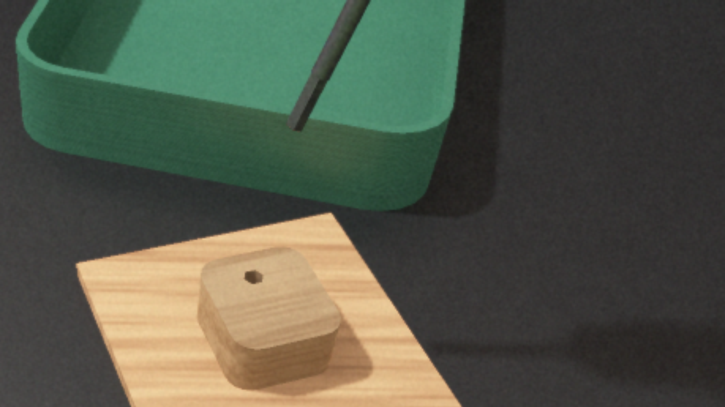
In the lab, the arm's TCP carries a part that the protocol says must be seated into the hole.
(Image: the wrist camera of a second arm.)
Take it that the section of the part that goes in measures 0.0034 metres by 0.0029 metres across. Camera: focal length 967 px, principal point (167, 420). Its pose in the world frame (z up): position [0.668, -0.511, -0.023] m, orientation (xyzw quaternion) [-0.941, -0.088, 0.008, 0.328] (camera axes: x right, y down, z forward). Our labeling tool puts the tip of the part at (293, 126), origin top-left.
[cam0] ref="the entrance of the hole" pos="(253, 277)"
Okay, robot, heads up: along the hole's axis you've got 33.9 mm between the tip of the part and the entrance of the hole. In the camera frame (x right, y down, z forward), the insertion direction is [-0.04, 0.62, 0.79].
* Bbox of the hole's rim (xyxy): [243, 270, 263, 284]
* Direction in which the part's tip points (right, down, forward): [-0.35, 0.65, 0.67]
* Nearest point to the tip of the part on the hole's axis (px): (275, 130)
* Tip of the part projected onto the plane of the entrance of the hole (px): (269, 273)
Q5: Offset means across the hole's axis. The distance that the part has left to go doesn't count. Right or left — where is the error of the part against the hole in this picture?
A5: Right
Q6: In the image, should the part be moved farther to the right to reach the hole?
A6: No
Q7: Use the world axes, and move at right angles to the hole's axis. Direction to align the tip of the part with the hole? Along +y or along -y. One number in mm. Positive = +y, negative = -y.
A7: -1.8
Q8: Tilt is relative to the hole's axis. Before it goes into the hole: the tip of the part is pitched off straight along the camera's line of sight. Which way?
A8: Toward the lens
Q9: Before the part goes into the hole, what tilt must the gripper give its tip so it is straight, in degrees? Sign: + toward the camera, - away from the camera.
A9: -9°
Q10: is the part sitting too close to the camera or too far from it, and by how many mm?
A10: too far from the camera, 1.8 mm
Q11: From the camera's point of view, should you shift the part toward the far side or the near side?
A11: The near side
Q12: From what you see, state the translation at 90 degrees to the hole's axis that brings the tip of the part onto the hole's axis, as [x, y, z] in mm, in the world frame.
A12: [-2.9, -1.8, 0.0]
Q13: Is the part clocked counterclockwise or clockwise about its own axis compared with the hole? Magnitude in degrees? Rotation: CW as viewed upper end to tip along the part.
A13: Hard to tell from this view: probably between 30 degrees clockwise and 2 degrees counterclockwise. I'd look again from closer, or from another side.
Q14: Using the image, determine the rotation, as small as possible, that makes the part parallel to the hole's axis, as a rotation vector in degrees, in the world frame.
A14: [9, -17, 0]
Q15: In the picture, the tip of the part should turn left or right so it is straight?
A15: right
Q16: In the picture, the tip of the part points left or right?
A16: left
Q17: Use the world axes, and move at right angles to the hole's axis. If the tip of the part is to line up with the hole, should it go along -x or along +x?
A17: -x
